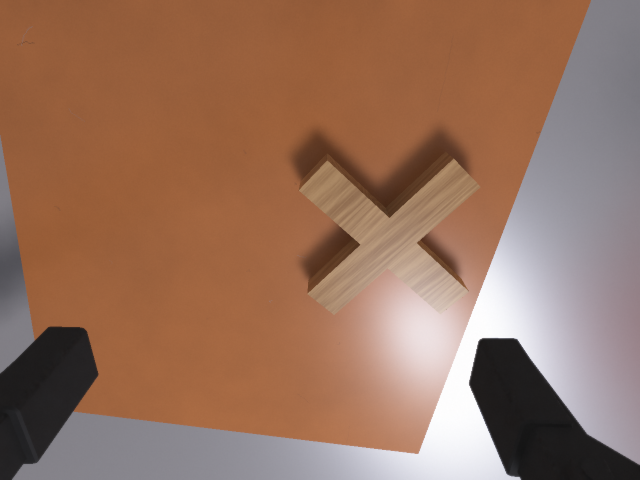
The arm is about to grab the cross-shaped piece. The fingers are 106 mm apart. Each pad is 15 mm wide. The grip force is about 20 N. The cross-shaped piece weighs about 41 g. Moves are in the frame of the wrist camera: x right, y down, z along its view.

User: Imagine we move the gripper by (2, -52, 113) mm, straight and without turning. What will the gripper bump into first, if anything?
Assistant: The cross-shaped piece

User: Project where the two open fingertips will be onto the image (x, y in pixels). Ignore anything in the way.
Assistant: (208, 202) and (399, 206)

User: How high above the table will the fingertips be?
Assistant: 6 mm

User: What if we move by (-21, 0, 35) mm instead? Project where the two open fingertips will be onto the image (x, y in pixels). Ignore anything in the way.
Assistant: (88, 326) and (378, 333)
